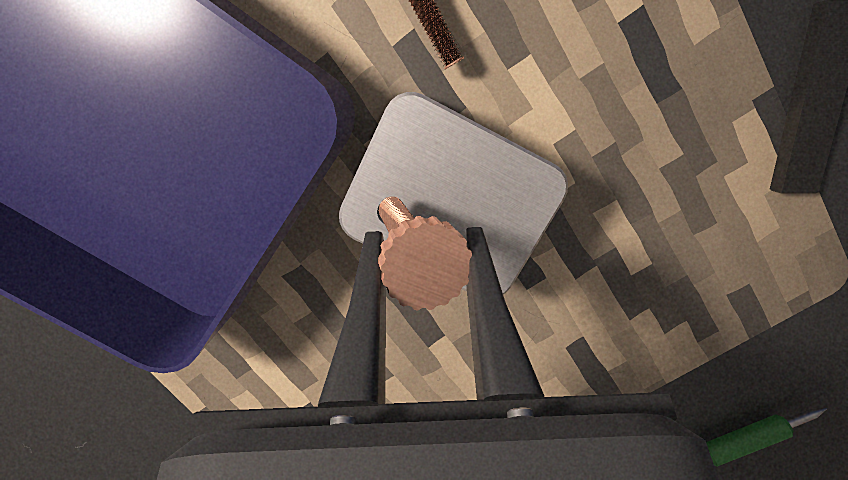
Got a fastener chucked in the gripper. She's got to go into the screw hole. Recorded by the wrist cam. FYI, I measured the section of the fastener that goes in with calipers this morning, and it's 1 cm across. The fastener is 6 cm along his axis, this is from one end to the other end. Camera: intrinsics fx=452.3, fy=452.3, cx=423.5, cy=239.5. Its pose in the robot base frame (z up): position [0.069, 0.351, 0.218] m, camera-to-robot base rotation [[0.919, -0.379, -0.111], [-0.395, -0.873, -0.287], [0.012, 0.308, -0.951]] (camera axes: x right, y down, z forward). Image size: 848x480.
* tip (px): [391, 208]
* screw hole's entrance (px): [390, 212]
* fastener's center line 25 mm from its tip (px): [403, 228]
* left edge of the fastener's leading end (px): [378, 209]
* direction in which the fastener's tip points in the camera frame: [-0.22, -0.31, 0.92]
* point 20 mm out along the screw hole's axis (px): [387, 226]

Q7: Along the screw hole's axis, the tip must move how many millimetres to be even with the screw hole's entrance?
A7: Can't tell exactly from nearly end-on: about 6 to 26 mm. A look from the side would settle it.
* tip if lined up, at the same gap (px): [389, 219]
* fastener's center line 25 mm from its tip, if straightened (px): [387, 227]
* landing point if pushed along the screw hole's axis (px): [393, 202]

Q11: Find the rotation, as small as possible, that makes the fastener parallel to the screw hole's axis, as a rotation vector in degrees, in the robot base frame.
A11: [-6, -11, 0]

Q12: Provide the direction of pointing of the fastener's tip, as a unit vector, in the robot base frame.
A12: [-0.19, 0.10, -0.98]

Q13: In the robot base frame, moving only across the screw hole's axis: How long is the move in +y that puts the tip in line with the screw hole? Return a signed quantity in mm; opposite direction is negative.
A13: -3.4

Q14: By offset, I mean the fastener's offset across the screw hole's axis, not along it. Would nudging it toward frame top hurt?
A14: Yes

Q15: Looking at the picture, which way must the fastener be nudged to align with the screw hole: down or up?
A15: Down

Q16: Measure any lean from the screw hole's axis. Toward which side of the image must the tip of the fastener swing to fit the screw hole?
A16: Right

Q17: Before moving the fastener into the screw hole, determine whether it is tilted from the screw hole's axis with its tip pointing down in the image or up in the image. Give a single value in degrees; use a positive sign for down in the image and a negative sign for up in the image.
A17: -1
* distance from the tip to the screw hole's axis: 4.2 mm
